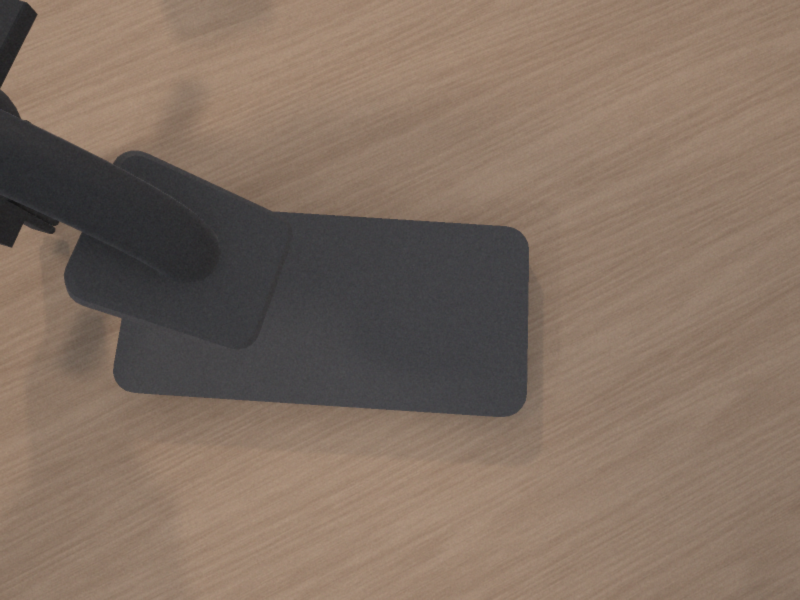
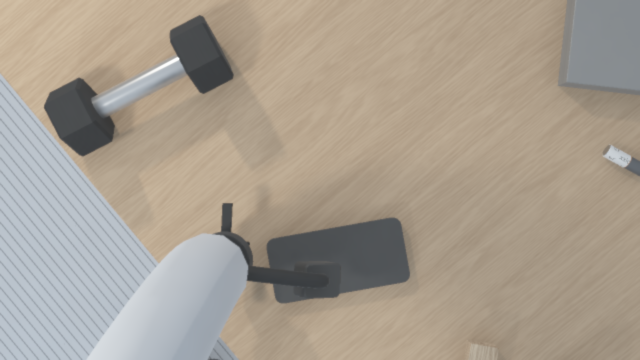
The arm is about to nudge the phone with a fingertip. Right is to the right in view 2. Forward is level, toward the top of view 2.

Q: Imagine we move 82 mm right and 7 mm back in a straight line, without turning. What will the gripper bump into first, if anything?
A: The phone
